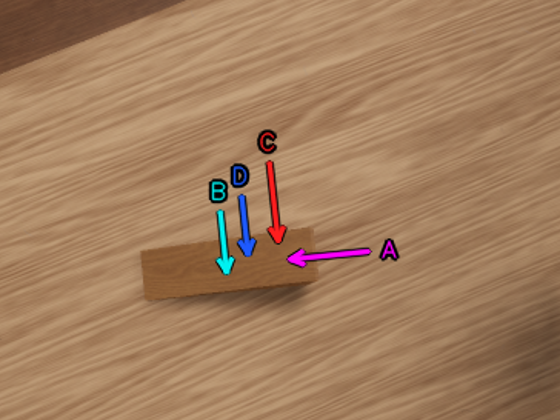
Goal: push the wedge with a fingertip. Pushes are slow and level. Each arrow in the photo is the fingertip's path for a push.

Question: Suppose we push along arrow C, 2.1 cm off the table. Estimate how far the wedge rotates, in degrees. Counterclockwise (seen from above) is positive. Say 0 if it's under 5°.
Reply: -13
